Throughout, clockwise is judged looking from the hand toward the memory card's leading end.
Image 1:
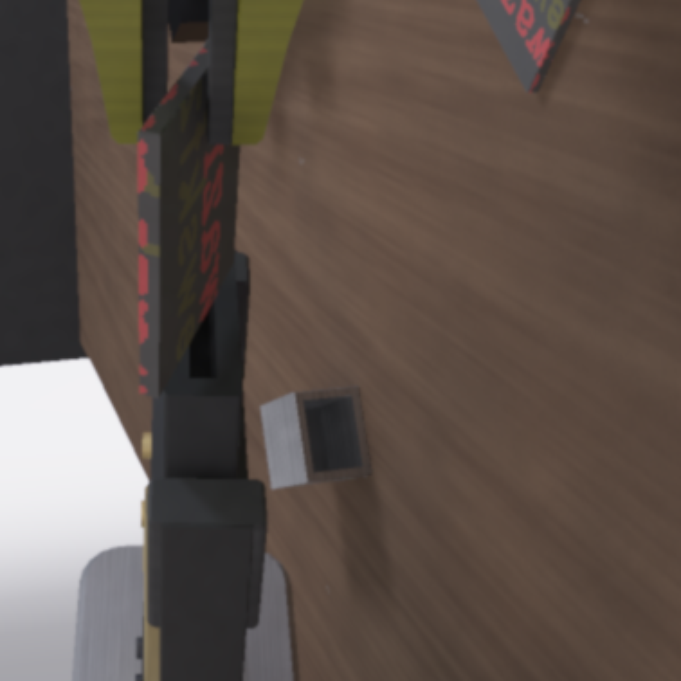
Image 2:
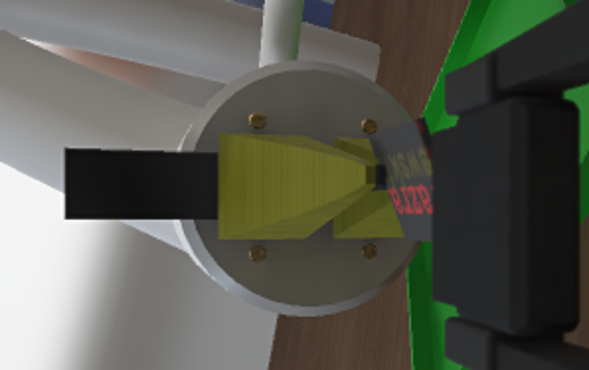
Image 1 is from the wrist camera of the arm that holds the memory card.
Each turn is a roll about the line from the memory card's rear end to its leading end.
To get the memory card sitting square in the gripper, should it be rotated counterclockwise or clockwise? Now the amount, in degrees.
21° counterclockwise

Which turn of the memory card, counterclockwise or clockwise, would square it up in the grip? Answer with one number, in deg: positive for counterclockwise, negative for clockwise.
21
